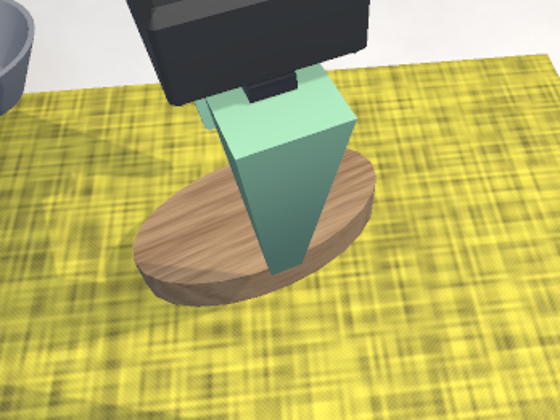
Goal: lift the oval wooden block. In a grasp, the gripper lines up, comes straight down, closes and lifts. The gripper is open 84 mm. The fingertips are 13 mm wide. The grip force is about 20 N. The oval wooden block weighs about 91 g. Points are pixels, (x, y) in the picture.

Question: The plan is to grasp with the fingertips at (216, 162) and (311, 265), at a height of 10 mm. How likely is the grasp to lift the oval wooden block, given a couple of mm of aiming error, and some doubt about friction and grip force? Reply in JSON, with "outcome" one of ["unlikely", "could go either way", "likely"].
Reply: {"outcome": "could go either way"}
